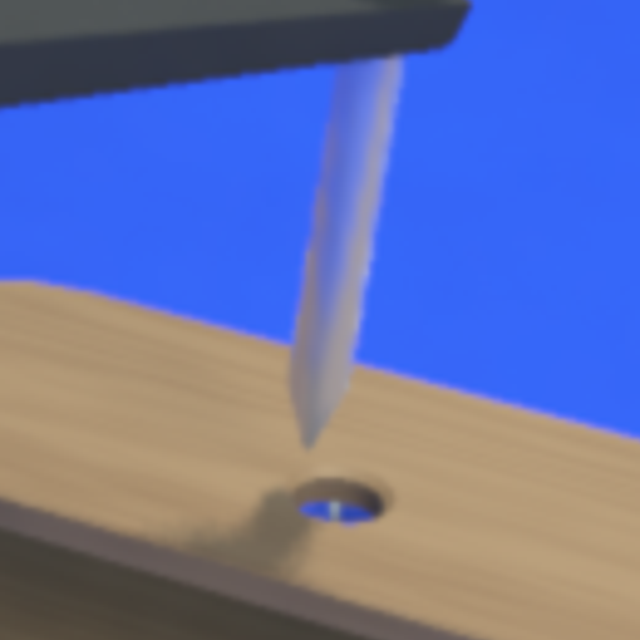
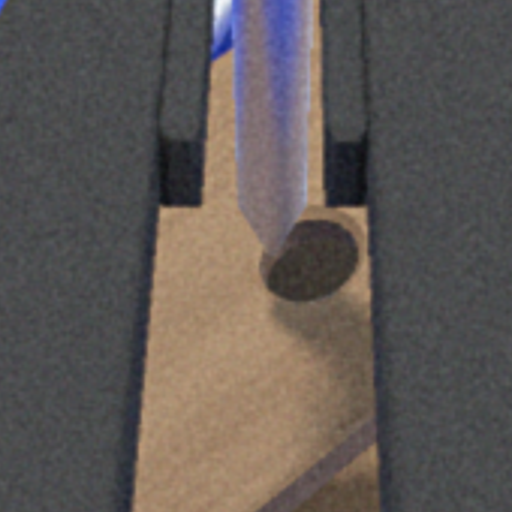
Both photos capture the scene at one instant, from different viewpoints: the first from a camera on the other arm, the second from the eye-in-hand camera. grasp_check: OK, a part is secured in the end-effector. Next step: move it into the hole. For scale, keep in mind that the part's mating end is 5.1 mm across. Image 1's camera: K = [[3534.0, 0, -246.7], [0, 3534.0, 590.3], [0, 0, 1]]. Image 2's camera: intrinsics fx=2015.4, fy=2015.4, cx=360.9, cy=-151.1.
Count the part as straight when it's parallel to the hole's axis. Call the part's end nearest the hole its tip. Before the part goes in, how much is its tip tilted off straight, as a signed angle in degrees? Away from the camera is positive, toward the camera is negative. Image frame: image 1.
+14°

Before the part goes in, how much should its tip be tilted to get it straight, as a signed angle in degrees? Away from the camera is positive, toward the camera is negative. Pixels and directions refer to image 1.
-14°

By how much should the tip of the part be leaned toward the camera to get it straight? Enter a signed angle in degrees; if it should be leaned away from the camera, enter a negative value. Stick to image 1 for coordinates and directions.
14°

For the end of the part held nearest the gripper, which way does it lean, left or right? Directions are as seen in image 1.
right

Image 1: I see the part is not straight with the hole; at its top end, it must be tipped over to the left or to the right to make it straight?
It must be tipped to the left.

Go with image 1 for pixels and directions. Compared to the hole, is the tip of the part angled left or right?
Left.

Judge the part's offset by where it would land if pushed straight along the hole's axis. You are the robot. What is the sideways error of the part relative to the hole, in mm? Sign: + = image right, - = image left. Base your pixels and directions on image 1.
-3.2 mm

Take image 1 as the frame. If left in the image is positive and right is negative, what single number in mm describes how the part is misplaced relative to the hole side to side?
+3.2 mm
